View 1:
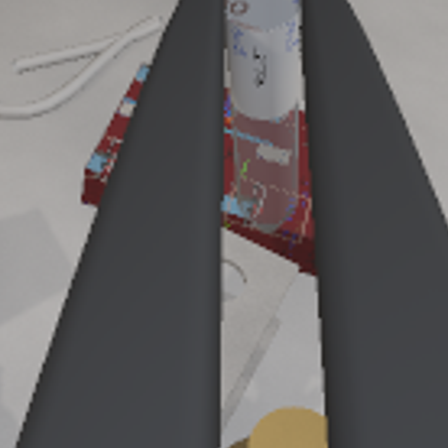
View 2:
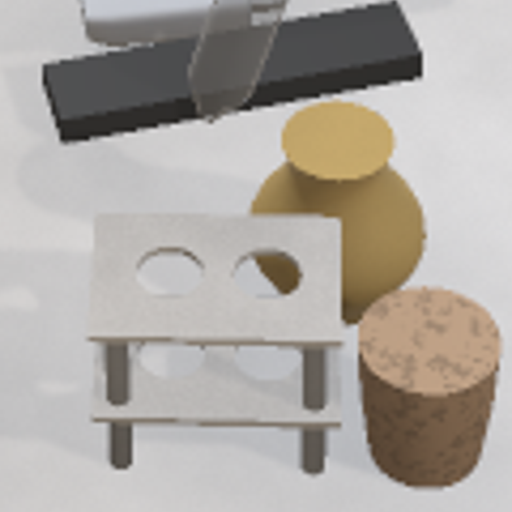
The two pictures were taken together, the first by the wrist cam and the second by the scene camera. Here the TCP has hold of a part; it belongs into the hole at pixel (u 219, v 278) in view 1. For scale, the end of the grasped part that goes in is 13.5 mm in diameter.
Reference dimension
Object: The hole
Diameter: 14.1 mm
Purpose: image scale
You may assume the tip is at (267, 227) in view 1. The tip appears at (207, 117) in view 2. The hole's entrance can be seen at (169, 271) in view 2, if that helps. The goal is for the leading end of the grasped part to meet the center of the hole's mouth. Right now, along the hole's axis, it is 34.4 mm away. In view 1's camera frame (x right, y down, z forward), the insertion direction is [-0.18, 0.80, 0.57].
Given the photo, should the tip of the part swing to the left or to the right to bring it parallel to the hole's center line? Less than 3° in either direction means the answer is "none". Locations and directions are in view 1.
left
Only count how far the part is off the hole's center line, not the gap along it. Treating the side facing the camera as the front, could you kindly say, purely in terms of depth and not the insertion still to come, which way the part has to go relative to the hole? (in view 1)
Toward the back
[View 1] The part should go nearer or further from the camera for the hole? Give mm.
Further, 9.9 mm.
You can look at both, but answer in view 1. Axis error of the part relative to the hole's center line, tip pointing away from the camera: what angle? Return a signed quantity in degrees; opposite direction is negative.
12
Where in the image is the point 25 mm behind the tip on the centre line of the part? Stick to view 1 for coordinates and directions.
(266, 164)
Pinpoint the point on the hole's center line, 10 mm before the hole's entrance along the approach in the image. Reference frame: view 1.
(226, 254)
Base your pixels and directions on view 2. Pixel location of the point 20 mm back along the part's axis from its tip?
(230, 54)
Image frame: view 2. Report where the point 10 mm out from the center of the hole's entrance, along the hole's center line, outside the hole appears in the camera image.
(168, 237)
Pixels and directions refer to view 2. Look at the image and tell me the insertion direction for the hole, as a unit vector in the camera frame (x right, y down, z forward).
[0.06, 0.81, 0.58]
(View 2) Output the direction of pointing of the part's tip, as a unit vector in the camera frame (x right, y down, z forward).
[-0.18, 0.71, 0.68]
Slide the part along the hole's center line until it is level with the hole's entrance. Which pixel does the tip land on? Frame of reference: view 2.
(208, 237)
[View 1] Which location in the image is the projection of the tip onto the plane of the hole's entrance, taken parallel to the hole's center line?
(240, 318)
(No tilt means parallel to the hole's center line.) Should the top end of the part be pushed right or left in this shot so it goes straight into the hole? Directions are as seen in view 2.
Left.
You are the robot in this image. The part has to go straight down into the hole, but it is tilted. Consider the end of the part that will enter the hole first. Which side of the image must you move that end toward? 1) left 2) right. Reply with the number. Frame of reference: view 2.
2
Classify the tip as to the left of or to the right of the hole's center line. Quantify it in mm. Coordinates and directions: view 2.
8.3 mm right
